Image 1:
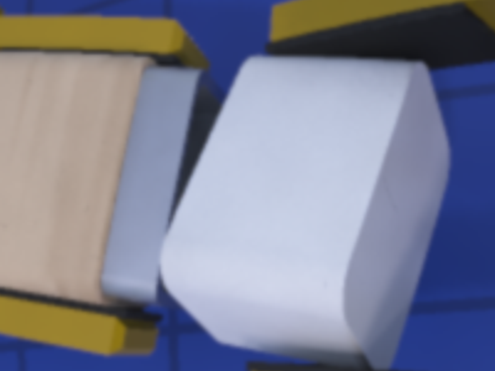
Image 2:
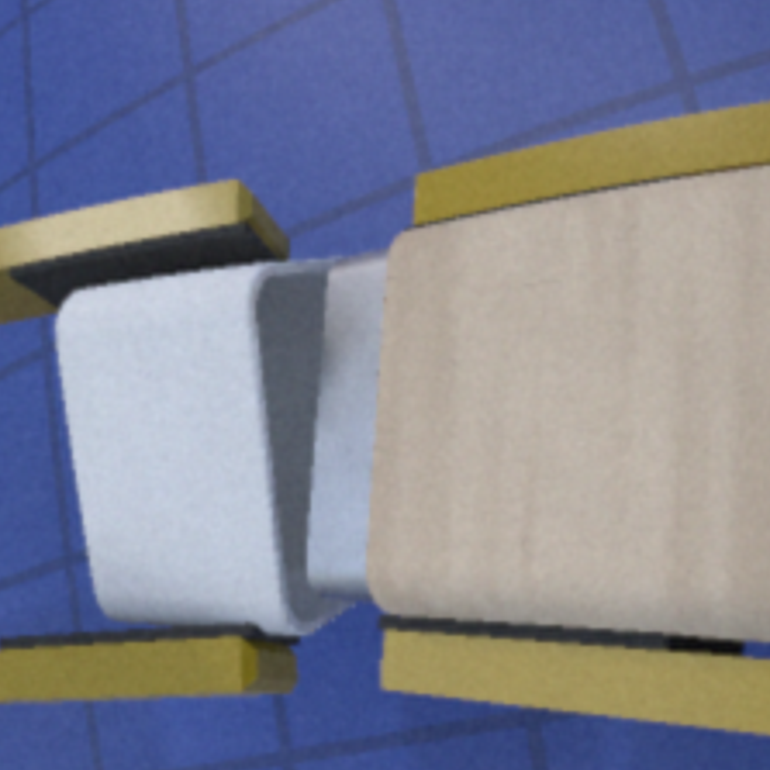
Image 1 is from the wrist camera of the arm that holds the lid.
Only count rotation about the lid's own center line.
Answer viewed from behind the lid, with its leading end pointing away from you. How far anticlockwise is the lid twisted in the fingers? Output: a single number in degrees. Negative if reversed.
-22.3

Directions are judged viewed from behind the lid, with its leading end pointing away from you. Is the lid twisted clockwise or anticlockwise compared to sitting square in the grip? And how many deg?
22.3° clockwise
